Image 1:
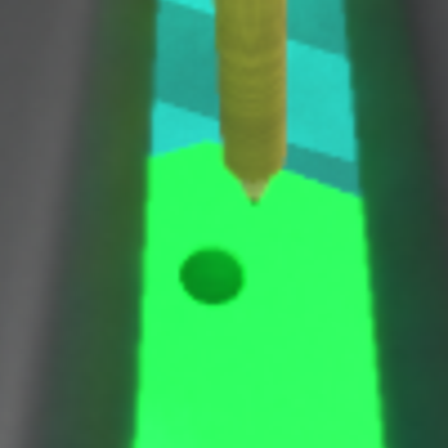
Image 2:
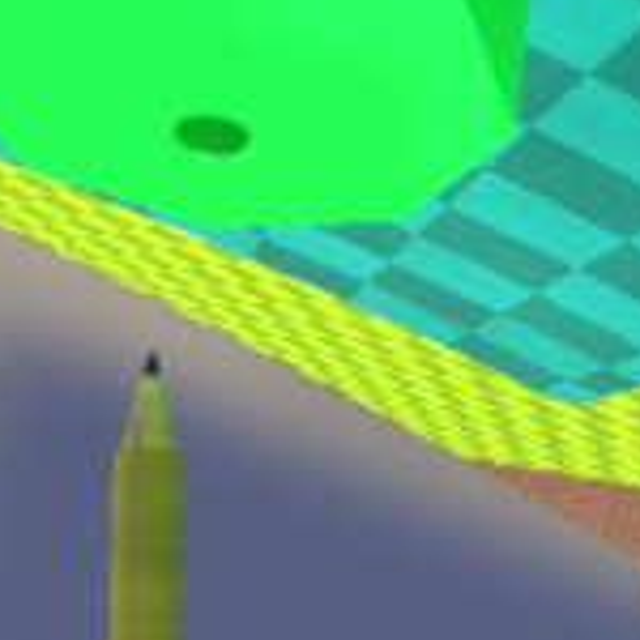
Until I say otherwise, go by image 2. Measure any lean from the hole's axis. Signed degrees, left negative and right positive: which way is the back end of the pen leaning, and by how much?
+9°

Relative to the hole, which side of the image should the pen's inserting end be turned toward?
Right

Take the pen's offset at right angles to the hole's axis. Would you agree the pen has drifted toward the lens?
Yes

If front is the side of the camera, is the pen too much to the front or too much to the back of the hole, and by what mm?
Too much to the front, 5 mm.

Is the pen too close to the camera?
Yes.

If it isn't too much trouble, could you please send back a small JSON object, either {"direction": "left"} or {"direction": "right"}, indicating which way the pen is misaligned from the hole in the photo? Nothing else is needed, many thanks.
{"direction": "left"}

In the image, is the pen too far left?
Yes

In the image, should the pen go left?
No
